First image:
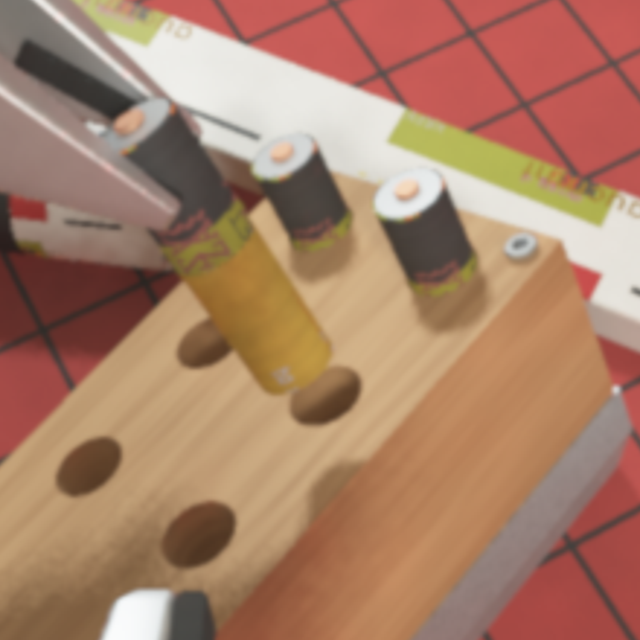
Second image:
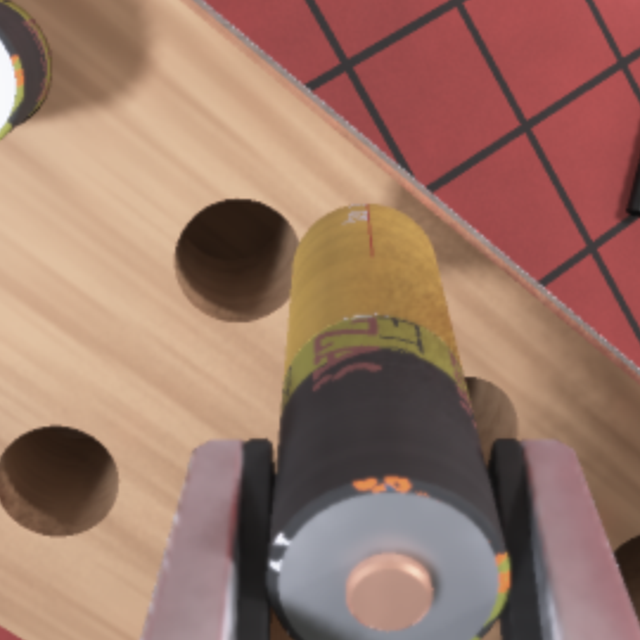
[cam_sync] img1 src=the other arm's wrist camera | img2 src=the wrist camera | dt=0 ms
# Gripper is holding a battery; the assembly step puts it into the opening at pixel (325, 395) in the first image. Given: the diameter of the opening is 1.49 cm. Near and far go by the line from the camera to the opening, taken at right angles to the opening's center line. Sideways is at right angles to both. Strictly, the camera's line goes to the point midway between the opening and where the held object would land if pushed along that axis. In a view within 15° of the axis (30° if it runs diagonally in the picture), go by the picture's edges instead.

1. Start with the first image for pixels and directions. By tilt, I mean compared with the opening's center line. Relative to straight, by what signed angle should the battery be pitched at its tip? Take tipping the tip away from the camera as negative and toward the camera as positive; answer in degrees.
-9°
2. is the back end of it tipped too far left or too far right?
left
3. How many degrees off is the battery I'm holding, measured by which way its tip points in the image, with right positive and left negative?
3°
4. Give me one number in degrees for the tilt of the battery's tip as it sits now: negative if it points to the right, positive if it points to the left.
-3°
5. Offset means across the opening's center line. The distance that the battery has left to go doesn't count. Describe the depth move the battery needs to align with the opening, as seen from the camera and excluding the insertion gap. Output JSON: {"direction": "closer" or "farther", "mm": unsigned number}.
{"direction": "farther", "mm": 12.3}
